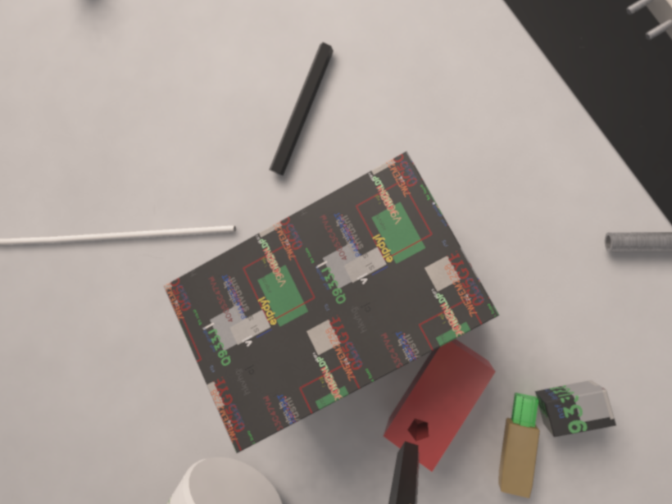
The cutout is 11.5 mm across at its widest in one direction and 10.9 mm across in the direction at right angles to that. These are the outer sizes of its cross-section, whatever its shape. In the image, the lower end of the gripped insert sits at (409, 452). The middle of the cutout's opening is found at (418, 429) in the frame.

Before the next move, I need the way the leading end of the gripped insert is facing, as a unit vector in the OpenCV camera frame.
[0.11, 0.11, 0.99]
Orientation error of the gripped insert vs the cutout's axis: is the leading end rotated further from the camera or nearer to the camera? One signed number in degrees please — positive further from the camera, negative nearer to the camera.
0
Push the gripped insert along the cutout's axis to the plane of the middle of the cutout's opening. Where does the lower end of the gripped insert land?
(413, 423)
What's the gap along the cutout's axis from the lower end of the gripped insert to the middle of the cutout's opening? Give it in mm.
37.3 mm
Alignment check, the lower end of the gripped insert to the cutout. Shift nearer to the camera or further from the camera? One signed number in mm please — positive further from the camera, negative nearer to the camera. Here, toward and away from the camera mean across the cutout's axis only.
2.5
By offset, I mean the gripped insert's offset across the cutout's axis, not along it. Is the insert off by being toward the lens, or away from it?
Toward the lens, 2.5 mm.
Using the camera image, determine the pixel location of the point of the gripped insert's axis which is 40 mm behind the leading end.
(404, 499)
